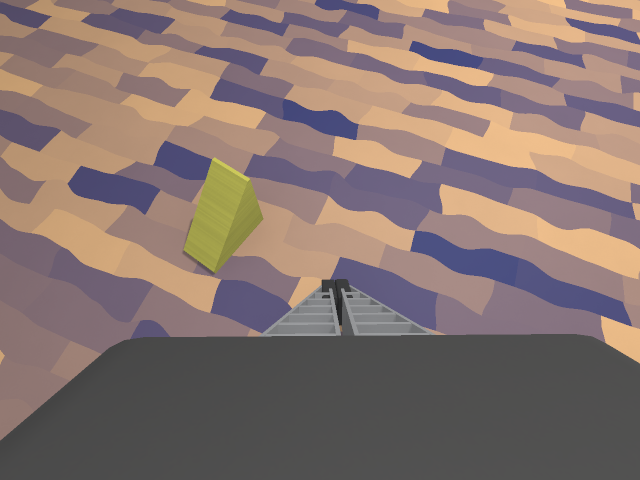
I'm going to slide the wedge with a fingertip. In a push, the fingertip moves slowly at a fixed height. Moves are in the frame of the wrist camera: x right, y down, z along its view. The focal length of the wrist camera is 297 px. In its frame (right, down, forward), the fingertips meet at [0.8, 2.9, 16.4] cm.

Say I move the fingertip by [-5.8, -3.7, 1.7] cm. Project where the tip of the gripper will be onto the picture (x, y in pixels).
[237, 226]

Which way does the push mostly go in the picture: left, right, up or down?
left

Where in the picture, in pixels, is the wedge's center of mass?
[226, 215]

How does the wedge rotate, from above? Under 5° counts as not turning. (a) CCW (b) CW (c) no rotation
c
